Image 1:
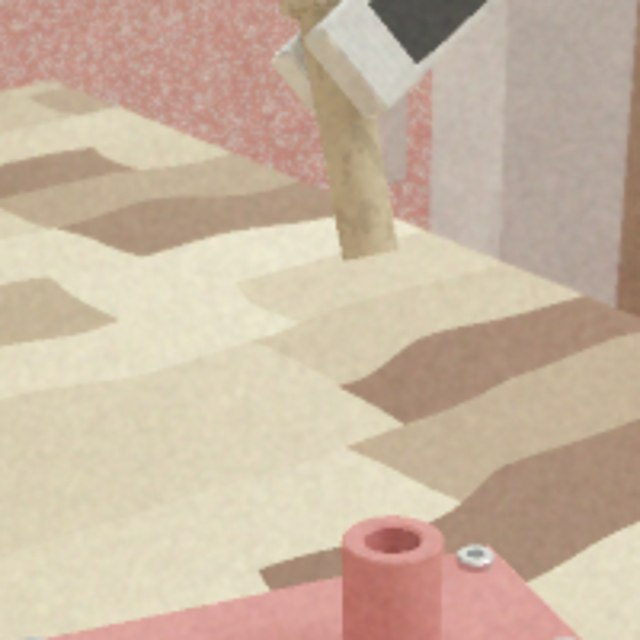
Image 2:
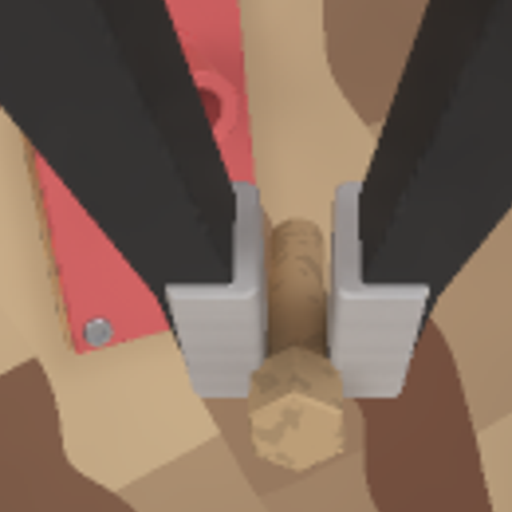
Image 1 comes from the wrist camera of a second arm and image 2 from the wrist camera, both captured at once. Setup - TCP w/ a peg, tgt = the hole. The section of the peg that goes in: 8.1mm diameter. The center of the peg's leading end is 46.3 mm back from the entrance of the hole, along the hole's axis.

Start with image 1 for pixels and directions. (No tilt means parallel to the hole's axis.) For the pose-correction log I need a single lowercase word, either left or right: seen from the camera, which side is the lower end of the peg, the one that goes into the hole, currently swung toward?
right
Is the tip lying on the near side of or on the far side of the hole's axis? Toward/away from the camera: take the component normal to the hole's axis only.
Near side
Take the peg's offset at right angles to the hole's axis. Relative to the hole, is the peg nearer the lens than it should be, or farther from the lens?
Nearer
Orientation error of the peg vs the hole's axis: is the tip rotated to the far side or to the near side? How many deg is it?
Near side, 19°
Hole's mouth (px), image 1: [392, 538]
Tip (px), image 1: [370, 255]
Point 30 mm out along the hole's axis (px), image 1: [393, 357]
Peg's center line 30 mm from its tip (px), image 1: [331, 36]
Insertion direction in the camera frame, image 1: [0.03, 0.84, 0.55]
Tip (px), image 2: [297, 241]
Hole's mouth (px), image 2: [198, 113]
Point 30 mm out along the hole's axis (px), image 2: [253, 176]
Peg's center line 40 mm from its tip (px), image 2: [296, 418]
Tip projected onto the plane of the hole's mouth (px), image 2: [205, 131]
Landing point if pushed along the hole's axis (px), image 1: [371, 544]
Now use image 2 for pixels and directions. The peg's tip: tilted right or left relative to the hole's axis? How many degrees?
Right, 21°
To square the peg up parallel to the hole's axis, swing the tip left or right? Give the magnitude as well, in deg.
Left, 21°
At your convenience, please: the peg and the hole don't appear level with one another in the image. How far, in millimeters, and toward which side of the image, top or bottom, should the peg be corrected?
Toward the top, 3.8 mm
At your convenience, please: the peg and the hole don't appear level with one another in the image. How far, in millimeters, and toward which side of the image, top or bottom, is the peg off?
Toward the bottom, 3.8 mm
